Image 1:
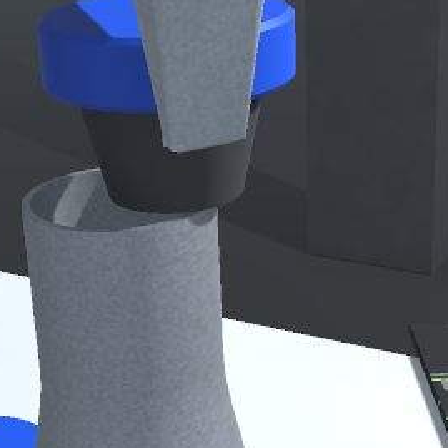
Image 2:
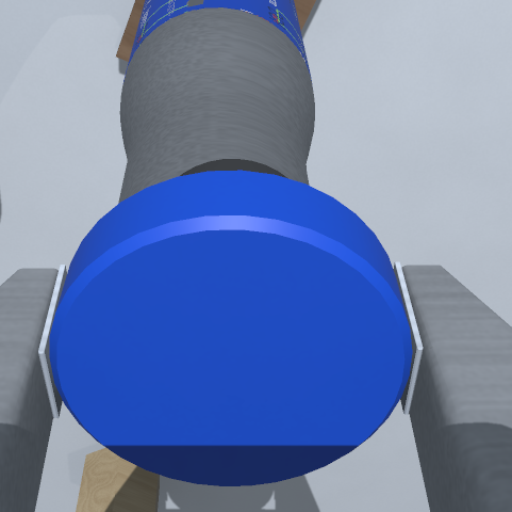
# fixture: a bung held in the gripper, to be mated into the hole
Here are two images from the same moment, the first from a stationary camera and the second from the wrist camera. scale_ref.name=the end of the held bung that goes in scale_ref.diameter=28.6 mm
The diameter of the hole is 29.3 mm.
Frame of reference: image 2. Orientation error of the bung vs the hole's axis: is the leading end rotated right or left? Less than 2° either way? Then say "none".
none
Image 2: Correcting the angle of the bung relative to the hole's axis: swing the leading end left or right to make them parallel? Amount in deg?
Left, 1°
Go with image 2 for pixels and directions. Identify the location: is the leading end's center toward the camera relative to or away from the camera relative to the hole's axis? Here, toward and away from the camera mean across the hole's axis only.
Toward
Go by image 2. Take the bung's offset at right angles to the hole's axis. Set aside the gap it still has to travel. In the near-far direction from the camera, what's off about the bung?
It's too near the camera.
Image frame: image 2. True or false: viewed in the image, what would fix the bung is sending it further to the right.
False
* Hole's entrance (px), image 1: (119, 196)
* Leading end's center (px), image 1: (176, 190)
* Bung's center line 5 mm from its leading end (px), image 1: (174, 161)
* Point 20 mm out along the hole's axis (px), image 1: (109, 76)
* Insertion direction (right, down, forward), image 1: [0.04, 0.91, 0.42]
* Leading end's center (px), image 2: (232, 228)
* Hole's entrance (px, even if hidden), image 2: (214, 278)
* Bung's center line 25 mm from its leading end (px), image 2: (231, 348)
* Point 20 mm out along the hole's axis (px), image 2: (213, 373)
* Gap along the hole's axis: 0.6 mm
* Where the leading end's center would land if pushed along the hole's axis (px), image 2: (232, 226)
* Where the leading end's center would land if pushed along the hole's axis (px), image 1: (176, 194)
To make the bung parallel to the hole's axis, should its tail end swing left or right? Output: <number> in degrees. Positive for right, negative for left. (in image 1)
0
